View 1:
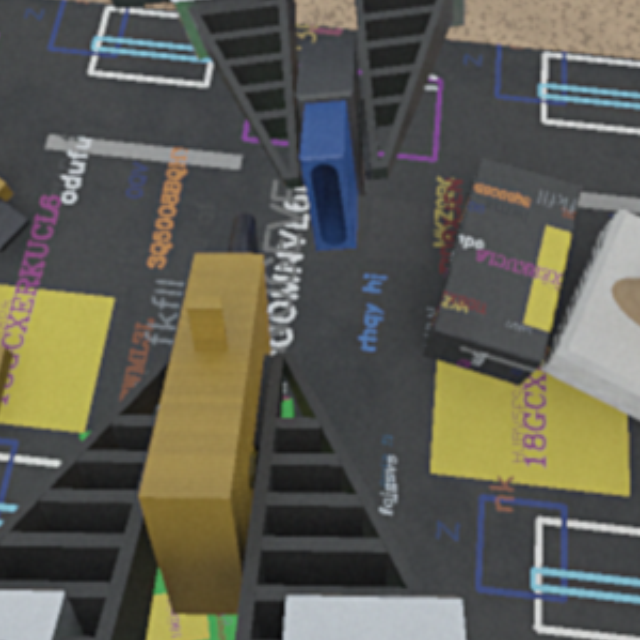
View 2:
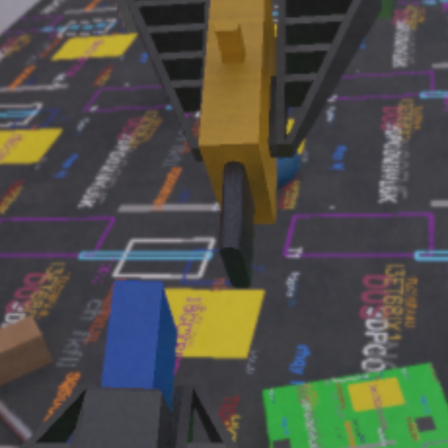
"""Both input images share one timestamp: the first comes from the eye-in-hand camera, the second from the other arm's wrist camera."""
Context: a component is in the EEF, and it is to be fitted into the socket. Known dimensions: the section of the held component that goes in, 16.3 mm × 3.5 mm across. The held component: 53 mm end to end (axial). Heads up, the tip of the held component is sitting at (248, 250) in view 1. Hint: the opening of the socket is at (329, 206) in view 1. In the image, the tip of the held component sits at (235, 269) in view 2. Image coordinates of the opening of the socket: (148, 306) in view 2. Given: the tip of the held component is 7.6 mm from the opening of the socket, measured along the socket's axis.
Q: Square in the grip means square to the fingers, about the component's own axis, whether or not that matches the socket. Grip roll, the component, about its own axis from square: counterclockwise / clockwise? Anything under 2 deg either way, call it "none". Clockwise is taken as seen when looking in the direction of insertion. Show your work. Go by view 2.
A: Across its tip, its midline runs from (225, 269) to (245, 268)
Square in the fingers, that would run from (225, 269) to (245, 268)
So it's rolled about 0°
=> none
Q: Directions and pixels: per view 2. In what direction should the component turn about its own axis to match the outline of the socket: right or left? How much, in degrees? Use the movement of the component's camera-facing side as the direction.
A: 6 deg right
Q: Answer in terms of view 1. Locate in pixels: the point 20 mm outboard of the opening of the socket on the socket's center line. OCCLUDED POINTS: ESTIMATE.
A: (325, 291)
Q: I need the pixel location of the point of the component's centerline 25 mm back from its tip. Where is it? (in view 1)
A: (229, 370)
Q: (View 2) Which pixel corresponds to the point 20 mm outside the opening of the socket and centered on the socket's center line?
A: (160, 195)
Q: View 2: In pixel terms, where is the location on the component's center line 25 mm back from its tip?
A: (242, 140)
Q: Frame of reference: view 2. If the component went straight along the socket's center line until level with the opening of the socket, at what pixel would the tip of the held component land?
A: (233, 312)
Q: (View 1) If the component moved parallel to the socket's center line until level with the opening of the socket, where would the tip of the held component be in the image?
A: (252, 220)
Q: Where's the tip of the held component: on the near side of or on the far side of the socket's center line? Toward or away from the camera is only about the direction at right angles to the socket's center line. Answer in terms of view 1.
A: Far side
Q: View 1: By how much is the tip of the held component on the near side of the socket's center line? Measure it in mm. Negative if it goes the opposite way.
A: -4.7
